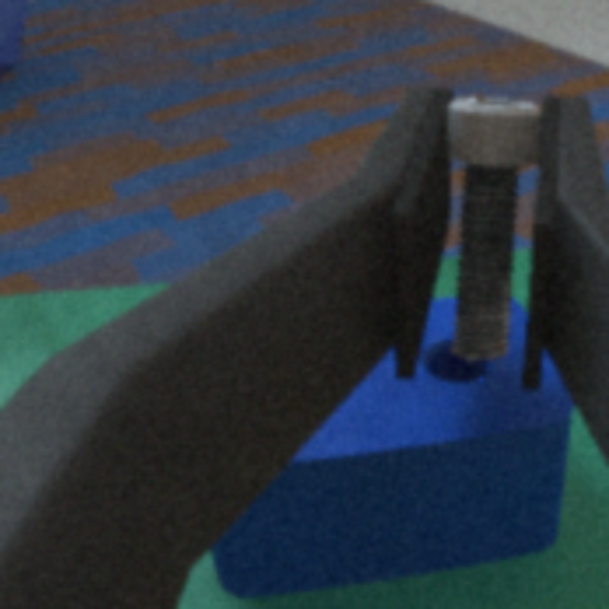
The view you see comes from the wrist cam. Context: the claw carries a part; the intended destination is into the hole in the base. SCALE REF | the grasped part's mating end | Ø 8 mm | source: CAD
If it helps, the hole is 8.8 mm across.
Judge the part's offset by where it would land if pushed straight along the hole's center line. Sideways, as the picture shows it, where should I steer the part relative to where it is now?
Further left
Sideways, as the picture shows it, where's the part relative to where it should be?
Too far right
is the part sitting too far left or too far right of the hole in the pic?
too far right
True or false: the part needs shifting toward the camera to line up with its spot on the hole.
False
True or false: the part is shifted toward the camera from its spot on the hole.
True
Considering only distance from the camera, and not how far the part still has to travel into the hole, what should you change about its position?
Move it farther from the camera
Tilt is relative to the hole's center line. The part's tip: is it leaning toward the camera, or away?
toward
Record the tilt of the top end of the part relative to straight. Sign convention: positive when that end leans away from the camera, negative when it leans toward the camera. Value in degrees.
16°
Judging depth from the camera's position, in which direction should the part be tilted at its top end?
Toward the camera's position
